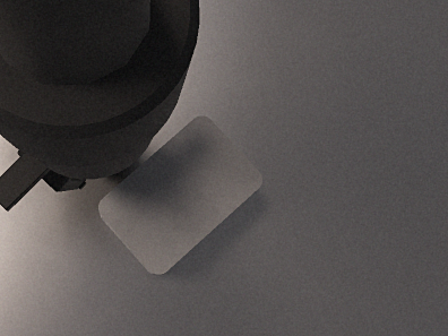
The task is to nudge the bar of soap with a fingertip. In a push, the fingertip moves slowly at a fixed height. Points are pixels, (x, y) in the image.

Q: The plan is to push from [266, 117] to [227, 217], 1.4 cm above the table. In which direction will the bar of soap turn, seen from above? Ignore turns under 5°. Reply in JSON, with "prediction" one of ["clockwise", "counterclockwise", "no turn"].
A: {"prediction": "clockwise"}
